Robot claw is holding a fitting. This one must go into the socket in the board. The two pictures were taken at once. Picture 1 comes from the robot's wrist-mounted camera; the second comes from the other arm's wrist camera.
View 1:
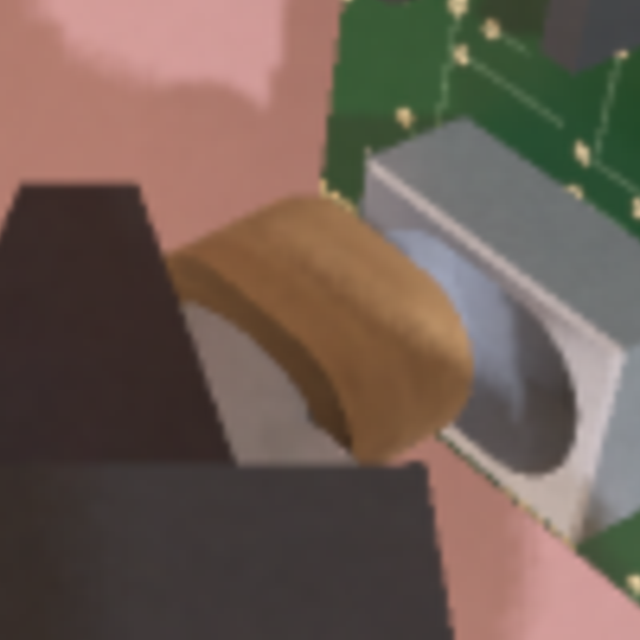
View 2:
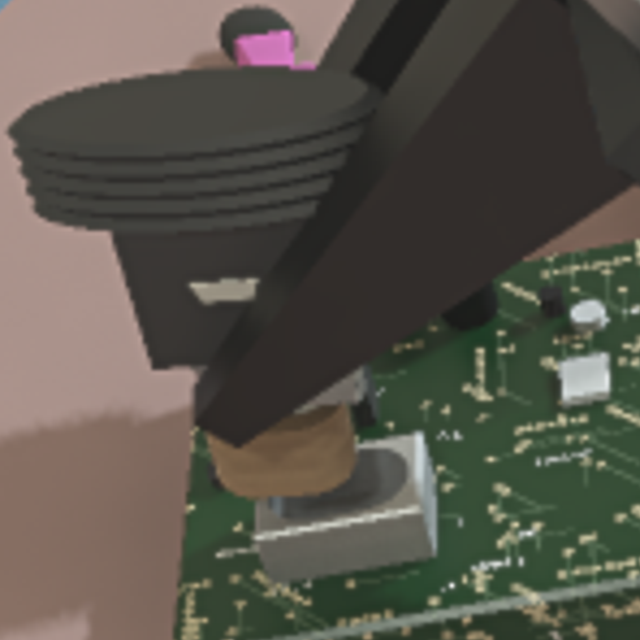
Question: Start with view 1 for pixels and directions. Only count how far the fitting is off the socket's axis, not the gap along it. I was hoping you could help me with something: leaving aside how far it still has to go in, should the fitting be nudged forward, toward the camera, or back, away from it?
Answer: forward
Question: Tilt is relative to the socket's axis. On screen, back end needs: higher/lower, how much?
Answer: Higher, 3°
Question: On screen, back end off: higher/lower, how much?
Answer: Lower, 3°
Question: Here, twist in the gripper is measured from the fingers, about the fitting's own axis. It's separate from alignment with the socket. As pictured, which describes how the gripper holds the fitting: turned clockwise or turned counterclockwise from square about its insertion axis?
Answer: It's held turned clockwise from square.
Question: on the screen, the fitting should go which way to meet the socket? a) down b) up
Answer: a
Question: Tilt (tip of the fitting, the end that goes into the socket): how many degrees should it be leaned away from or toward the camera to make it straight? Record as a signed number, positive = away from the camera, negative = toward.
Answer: -3°
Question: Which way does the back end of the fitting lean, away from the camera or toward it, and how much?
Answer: Toward the camera, 3 degrees.
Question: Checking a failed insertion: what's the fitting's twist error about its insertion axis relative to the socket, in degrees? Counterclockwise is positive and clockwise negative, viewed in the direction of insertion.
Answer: -5°
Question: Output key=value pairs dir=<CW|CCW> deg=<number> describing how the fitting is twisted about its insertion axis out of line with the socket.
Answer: dir=CW deg=5
